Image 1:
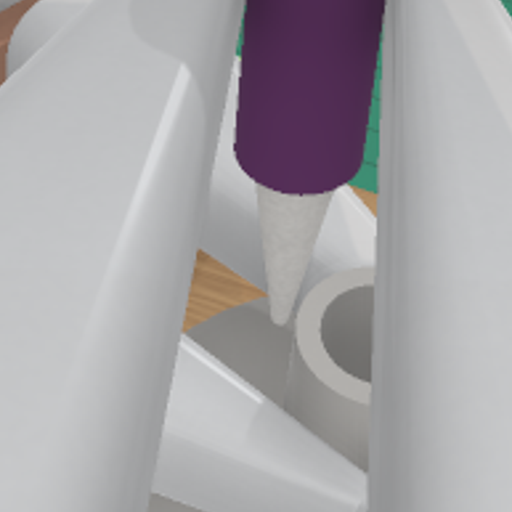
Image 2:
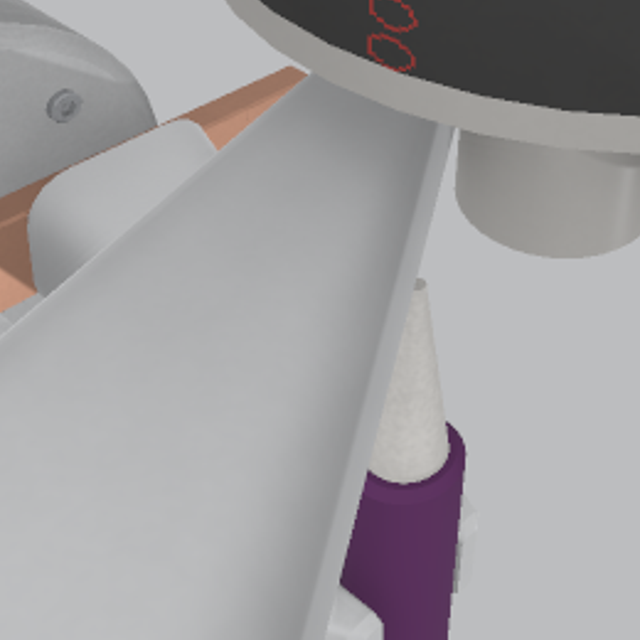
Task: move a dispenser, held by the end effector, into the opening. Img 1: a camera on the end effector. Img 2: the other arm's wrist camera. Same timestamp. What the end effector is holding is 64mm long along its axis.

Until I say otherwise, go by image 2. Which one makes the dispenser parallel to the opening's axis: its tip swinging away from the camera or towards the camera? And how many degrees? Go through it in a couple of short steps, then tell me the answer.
Tip at (417, 284)
50 mm back along its center line: (394, 615)
If it were straight, that would be at (397, 606)
The difference has a component of 9.1 px towards the camera
At about 7.94 px/mm, that's 9.1 / 7.94 = 1.1 mm
Its back end leans asin(1.1 / 50) = 1° that way, so its tip points away from the camera
Answer: Towards, 1°
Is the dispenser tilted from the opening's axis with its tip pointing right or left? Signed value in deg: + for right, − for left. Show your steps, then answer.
Tip at (417, 284)
50 mm back along its center line: (394, 615)
If it were straight, that would be at (397, 606)
The difference has a component of 1.1 px left
At about 8.71 px/mm, that's 1.1 / 8.71 = 0.1 mm
Its back end leans asin(0.1 / 50) = 0° that way
Answer: 0
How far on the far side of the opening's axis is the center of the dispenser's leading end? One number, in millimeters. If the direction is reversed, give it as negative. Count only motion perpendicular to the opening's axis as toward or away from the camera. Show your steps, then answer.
Image 2: tip at (417, 284), opening at (556, 190)
Image 1: tip at (279, 318), opening at (382, 333)
Let g be the gap along the axis, d the offset away from image 2's camera, and s the offset to the right in image 2
s ≈ -12.6 mm
In image 2 it looks 10.5 mm out along the axis: 0.79 g - 0.61 d - 0.04 s = 10.5
In image 1 it looks -11.0 mm across the axis (right is positive): 0.87 d + 0.48 s = -11.0
Solving: g = 8.3 mm, d = -5.7 mm
Answer: -5.7
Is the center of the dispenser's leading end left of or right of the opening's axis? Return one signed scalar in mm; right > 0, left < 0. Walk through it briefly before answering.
Tip at (417, 284), opening at (556, 190)
Gap along the axis ≈ 8.3 mm
Pushed straight in, it lands at (421, 217)
Its miss has a component of 132.5 px left
Scale that way ≈ 10.48 px/mm
Offset = 132.5 / 10.48 = 12.6 mm
Answer: -12.6
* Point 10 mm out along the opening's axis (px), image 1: (394, 271)
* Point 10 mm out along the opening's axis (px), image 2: (546, 267)
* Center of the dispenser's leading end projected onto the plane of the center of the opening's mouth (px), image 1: (272, 370)
